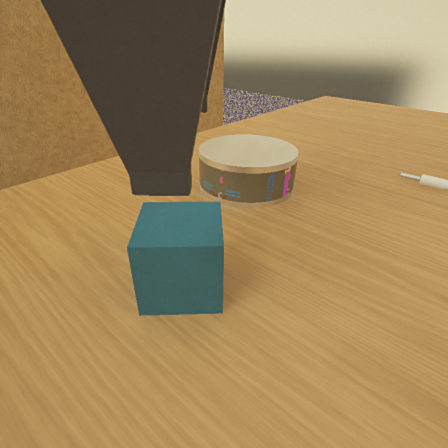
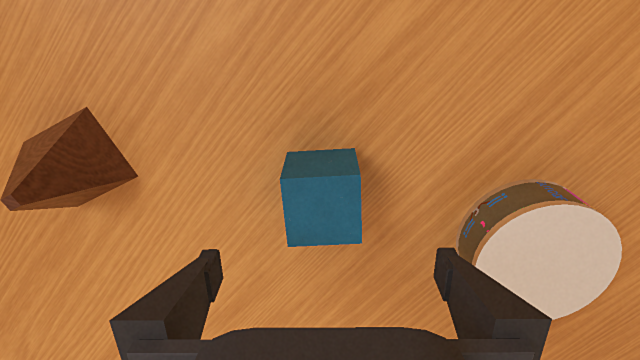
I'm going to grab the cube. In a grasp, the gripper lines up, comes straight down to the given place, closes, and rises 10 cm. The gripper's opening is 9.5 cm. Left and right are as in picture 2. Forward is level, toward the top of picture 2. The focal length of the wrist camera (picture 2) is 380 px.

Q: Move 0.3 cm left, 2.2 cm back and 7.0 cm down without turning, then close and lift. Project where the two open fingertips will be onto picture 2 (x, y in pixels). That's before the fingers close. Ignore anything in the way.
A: (248, 225) and (397, 224)

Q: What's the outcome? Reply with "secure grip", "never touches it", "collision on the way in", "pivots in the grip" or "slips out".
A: secure grip
